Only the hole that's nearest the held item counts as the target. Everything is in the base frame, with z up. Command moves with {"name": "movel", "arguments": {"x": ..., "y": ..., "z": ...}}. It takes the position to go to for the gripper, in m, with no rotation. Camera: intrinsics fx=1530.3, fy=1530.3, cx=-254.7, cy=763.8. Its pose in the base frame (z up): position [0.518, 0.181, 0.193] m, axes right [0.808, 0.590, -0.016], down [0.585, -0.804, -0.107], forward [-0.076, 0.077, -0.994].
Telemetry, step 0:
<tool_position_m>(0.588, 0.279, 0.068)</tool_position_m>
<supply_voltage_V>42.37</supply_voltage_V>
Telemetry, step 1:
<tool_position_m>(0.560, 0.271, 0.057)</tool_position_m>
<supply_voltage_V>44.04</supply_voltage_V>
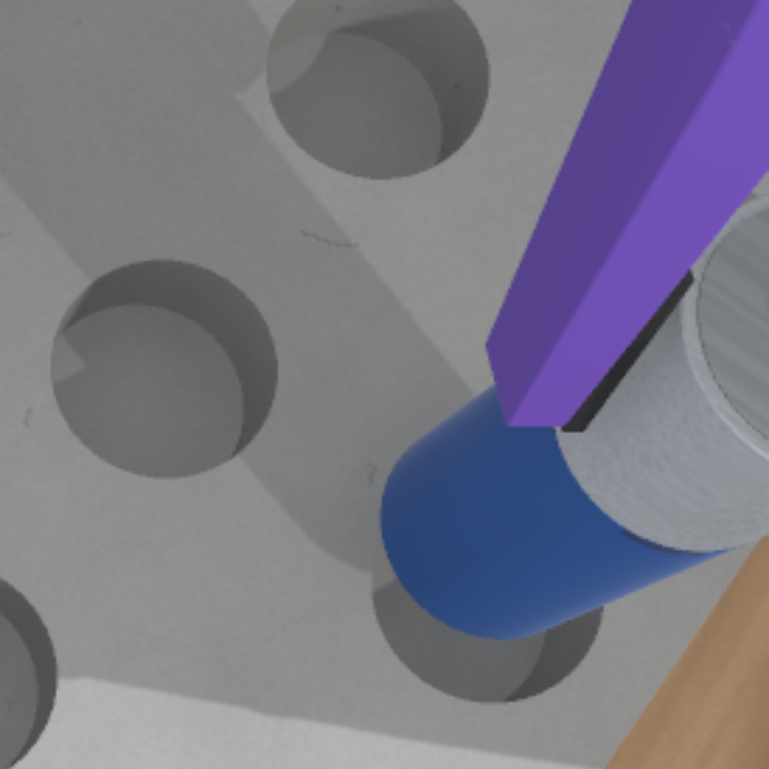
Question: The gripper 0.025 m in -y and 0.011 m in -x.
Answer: {"name": "movel", "arguments": {"x": 0.549, "y": 0.246, "z": 0.057}}
